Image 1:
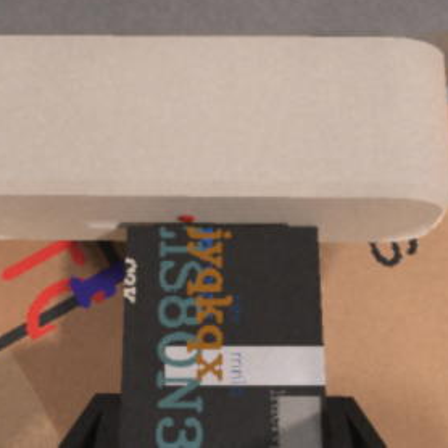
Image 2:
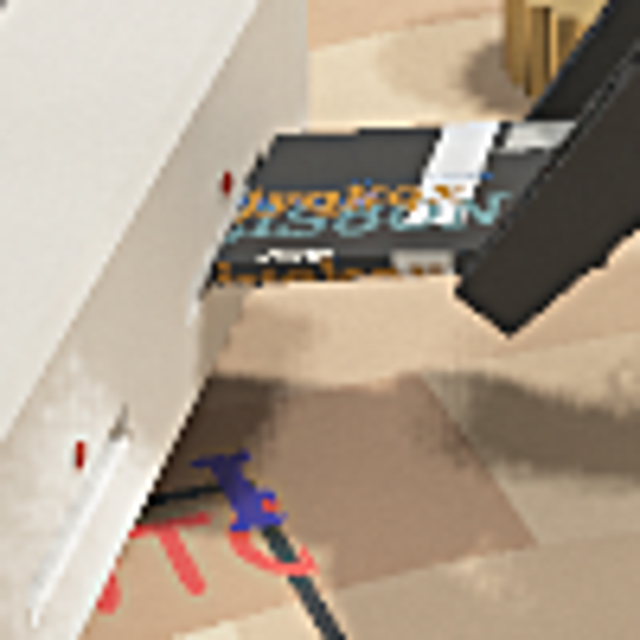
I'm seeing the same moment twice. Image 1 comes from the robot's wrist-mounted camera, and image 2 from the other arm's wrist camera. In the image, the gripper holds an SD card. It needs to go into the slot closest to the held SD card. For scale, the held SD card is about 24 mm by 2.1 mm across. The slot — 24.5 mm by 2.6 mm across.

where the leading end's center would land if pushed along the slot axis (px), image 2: x=240, y=207
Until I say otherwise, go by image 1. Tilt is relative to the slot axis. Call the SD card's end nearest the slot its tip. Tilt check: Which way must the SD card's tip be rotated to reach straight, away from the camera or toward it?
The tip must be rotated 7° toward the camera.
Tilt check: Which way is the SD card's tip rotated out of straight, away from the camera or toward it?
The tip is rotated 7° away from the camera.
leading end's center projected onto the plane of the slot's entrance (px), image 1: x=222, y=225
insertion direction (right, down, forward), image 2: [-0.99, -0.08, 0.15]
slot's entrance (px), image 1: x=187, y=225
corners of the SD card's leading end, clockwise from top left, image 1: x=126, y=226, x=317, y=225, x=316, y=231, x=127, y=232
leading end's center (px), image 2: x=244, y=207
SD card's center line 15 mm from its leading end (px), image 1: x=222, y=347
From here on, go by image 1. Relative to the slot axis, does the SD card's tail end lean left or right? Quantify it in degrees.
1 degree right
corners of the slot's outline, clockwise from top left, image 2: x=261, y=154, x=262, y=181, x=191, y=318, x=189, y=289
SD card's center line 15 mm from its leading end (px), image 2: x=420, y=198
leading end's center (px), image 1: x=222, y=228
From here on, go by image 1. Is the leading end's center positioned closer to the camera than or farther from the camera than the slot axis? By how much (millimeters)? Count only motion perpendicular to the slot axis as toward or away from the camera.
0.3 mm closer
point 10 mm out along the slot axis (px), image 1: x=186, y=305
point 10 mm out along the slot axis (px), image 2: x=347, y=242
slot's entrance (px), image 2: x=227, y=233
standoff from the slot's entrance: 0.4 mm
